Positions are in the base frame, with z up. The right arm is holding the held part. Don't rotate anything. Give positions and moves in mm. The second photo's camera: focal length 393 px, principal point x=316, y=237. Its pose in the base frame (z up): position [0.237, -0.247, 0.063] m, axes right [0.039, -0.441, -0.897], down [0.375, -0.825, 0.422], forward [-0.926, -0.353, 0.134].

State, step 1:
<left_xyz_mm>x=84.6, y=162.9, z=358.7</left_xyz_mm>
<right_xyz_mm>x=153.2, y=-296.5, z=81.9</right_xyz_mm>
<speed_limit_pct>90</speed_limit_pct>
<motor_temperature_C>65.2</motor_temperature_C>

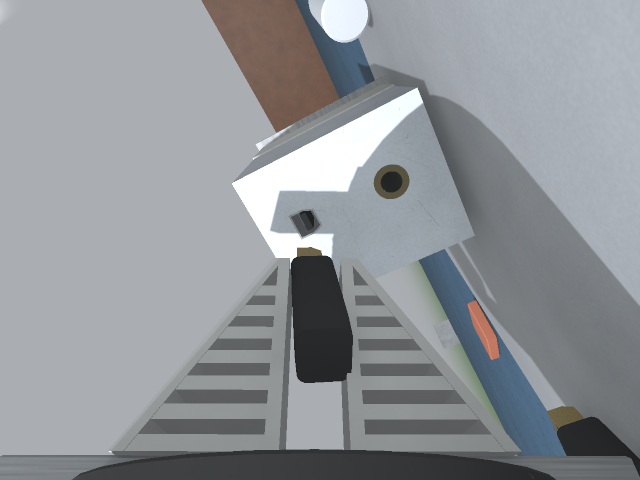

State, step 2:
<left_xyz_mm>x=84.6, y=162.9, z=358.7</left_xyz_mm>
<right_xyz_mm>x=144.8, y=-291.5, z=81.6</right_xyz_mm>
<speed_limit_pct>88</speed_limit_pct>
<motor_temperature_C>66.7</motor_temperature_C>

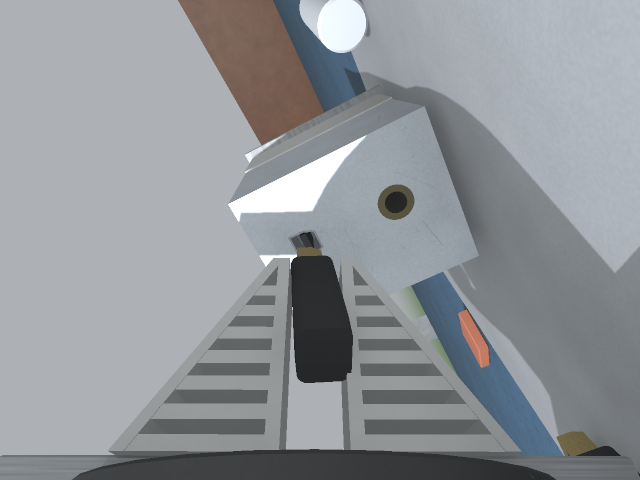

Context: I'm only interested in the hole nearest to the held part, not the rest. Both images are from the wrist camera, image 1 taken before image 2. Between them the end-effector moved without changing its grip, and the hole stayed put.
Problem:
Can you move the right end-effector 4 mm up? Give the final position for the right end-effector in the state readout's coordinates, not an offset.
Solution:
x=144.8, y=-291.5, z=85.6
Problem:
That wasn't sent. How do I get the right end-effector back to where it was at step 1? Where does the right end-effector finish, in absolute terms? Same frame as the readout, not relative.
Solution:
x=153.2, y=-296.5, z=81.9
